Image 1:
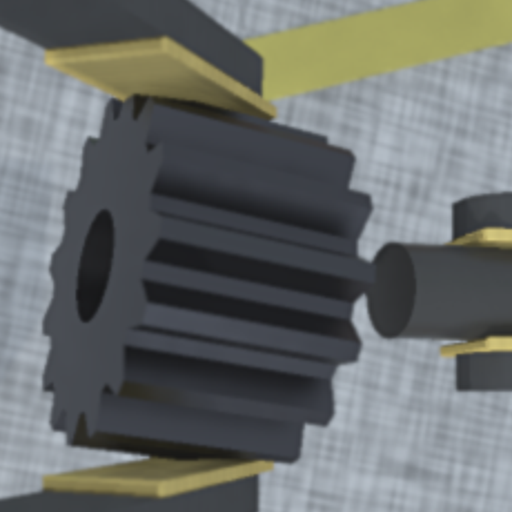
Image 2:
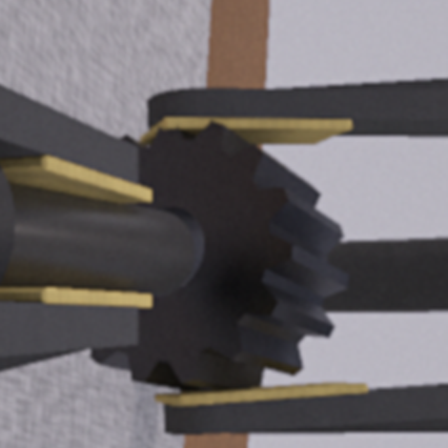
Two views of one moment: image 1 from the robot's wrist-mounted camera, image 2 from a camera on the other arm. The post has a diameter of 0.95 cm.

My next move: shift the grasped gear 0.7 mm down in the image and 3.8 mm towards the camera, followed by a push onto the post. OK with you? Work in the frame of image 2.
Not yet. Swing the grasped gear's tail end 8 deg up in the image and 3 deg away from the camera, pivoting on its leading end. Then make that move, and guide it straight on.
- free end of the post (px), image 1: [389, 290]
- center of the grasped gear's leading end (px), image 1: [285, 303]
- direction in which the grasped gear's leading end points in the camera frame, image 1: [0.90, 0.15, 0.41]
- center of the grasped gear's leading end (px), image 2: [165, 249]
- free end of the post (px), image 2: [156, 253]
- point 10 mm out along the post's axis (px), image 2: [195, 258]
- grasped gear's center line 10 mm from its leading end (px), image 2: [202, 264]
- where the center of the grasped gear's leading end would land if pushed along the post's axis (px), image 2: [126, 244]
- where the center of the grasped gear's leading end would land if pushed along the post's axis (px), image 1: [371, 306]
